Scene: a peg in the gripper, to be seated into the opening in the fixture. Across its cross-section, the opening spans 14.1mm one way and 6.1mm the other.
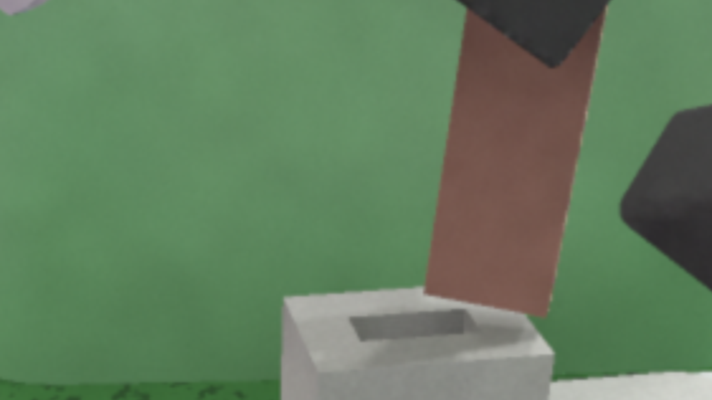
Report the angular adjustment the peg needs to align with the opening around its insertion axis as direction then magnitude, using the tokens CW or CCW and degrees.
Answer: CCW 26
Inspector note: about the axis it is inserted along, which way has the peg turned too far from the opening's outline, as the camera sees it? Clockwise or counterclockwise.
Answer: clockwise
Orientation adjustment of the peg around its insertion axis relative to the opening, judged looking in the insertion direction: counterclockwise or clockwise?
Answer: counterclockwise
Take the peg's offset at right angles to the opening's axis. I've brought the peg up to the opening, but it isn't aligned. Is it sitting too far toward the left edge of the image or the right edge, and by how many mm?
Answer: The right edge, 8 mm
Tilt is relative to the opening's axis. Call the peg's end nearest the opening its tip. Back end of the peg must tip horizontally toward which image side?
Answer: Left
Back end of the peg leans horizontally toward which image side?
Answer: Right
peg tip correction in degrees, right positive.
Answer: 4
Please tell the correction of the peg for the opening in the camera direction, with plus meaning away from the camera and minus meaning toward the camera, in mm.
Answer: -3 mm
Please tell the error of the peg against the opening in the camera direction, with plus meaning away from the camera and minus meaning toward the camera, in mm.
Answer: +3 mm
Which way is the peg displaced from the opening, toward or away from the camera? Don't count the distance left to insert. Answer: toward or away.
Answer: away
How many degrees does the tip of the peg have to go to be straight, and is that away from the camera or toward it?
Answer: 2°, away from the camera
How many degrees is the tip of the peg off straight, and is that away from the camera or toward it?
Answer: 2°, toward the camera
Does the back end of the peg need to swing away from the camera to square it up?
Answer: No
